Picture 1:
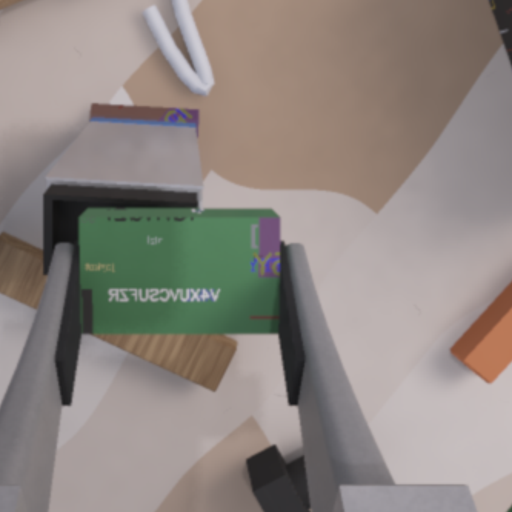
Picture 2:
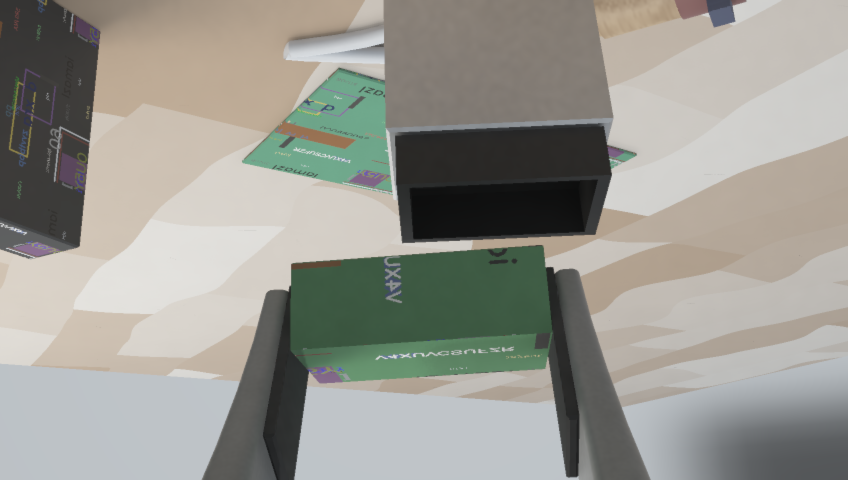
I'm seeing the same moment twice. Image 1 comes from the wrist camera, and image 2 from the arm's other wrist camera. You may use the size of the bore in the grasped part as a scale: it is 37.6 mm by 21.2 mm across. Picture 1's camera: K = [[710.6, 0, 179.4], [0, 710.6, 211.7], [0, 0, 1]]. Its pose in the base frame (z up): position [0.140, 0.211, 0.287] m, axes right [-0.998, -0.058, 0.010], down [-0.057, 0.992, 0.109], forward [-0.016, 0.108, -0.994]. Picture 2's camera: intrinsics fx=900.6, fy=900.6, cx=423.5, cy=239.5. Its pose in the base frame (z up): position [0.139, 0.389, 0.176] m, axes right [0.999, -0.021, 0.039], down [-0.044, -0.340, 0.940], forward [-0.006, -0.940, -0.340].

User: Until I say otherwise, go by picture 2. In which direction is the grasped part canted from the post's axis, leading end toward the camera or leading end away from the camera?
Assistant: Toward
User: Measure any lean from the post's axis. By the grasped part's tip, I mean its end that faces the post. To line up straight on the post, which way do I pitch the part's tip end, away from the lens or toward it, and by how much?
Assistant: Away from the lens, 8°
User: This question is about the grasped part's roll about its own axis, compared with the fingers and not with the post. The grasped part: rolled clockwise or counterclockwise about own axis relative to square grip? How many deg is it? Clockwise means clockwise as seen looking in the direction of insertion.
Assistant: 0°
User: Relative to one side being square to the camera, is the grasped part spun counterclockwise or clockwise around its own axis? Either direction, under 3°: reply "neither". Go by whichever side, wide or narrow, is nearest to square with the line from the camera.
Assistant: Counterclockwise
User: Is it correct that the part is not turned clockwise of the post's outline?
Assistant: Yes
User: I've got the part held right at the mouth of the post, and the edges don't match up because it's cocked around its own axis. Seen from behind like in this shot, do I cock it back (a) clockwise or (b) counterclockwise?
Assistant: a
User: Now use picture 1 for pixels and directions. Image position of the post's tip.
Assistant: x=119, y=239
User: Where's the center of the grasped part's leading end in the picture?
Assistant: x=179, y=261
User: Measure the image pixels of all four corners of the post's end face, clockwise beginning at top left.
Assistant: x=43, y=194, x=198, y=202, x=192, y=283, x=42, y=275
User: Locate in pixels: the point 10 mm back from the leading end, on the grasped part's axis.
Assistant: x=179, y=271
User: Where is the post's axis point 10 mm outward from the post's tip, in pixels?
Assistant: x=115, y=253
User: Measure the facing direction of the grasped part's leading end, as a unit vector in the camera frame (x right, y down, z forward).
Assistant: [0.00, -0.14, 0.99]
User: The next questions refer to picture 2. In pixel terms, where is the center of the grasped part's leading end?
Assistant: x=422, y=277
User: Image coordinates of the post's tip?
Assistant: x=501, y=211
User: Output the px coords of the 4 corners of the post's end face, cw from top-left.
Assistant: x=396, y=184, x=612, y=174, x=595, y=234, x=401, y=243
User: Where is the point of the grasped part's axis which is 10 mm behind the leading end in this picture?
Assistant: x=425, y=333
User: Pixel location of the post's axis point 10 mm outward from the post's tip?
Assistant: x=505, y=259
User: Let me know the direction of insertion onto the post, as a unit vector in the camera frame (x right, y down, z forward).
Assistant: [-0.04, -0.87, 0.49]
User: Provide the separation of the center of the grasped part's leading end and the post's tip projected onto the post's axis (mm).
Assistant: 13 mm
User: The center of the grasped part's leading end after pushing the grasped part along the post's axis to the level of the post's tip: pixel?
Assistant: x=419, y=214
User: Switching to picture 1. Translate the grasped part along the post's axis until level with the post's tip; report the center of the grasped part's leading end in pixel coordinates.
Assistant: x=179, y=243
